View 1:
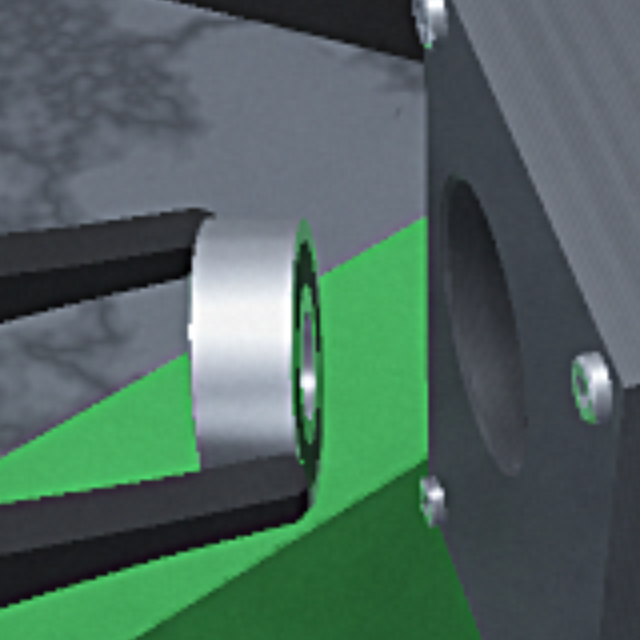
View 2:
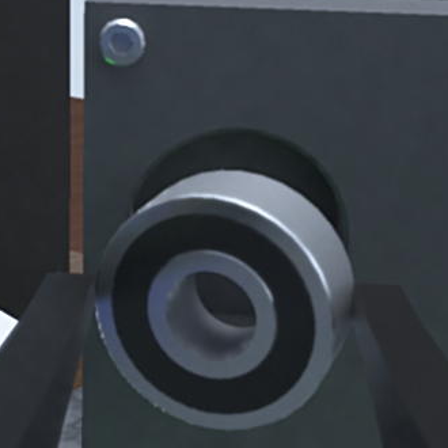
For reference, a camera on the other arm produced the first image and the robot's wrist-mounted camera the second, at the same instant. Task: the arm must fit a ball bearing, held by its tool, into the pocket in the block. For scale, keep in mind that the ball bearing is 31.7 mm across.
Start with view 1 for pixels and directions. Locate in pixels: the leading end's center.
[308, 365]

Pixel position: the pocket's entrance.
[482, 328]

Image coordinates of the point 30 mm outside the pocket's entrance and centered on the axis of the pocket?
[225, 381]

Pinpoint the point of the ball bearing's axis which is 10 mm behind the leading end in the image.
[219, 365]

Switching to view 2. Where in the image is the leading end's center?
[237, 285]

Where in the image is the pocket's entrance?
[235, 239]

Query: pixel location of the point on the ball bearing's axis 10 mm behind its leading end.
[212, 314]

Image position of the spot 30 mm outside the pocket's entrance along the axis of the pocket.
[238, 309]

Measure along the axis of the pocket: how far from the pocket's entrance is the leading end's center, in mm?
20.4 mm

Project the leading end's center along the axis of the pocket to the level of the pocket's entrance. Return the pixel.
[235, 240]

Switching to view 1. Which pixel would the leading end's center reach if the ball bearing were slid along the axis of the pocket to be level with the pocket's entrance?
[482, 329]

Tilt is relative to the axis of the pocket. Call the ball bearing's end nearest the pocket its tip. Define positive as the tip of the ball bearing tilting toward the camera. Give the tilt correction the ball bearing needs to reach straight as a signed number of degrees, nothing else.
-15

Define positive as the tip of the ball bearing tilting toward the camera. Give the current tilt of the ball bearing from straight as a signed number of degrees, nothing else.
15

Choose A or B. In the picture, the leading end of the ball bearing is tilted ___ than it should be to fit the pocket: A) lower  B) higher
A

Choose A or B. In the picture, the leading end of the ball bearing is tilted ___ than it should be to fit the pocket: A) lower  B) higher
A
